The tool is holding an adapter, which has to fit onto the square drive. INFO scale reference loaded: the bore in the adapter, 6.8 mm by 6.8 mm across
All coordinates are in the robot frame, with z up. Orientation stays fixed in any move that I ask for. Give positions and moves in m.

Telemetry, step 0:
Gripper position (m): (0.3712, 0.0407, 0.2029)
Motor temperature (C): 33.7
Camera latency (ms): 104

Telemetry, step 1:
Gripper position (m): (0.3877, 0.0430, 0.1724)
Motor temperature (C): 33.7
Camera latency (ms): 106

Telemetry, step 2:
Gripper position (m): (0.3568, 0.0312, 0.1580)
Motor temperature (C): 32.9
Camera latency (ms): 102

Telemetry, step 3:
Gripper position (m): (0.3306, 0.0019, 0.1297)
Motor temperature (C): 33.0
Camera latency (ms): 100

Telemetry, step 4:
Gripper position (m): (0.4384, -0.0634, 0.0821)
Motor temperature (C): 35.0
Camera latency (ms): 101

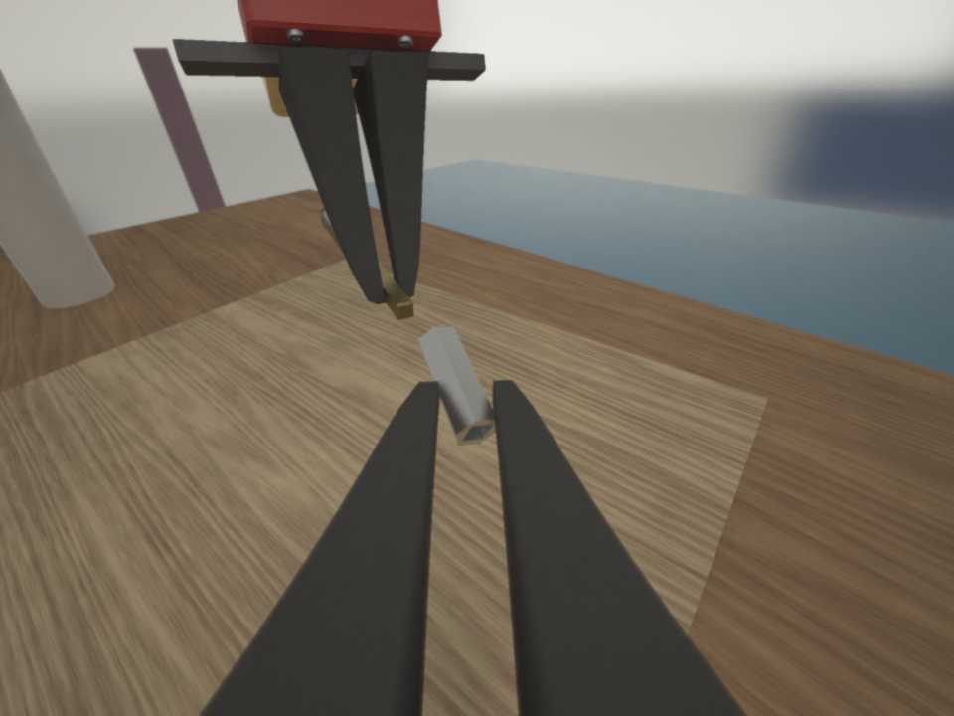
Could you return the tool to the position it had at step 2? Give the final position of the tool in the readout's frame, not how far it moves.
(0.3568, 0.0312, 0.1580)
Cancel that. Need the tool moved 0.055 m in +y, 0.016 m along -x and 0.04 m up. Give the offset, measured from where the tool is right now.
(-0.0160, 0.0550, 0.0400)
